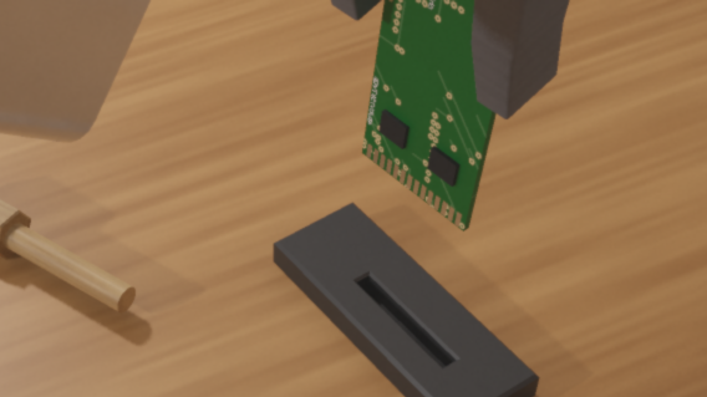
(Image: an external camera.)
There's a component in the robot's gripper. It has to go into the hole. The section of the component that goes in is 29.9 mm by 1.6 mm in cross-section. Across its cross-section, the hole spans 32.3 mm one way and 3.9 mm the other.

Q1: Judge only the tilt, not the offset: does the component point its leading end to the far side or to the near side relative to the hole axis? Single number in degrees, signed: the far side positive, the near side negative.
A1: -1

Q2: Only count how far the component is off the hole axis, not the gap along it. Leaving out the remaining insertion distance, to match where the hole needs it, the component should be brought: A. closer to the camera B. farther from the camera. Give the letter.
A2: B

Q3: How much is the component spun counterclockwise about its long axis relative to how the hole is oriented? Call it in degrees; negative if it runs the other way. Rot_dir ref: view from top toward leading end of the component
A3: 6

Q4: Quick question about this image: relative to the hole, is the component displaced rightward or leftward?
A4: It's displaced leftward.

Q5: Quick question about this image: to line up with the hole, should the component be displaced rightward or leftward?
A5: It should be displaced rightward.

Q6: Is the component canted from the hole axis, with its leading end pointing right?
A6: no

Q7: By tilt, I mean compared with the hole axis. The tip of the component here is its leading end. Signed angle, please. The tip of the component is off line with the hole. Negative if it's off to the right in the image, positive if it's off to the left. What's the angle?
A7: 3°

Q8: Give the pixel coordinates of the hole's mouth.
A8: (405, 318)

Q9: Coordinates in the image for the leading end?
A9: (413, 190)

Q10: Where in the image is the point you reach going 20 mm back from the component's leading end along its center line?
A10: (427, 117)

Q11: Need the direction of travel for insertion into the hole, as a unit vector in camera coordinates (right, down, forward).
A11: [0.02, 0.64, 0.77]

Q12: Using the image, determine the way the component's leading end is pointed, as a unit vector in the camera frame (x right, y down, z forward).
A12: [-0.04, 0.64, 0.77]

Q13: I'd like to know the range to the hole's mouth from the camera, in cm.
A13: 32.8 cm

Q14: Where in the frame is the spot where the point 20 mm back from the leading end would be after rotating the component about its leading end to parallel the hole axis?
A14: (421, 117)

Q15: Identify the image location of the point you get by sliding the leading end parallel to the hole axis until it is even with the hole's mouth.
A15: (399, 322)

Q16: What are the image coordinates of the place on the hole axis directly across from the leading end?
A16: (419, 186)

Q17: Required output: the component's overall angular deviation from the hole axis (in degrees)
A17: 4
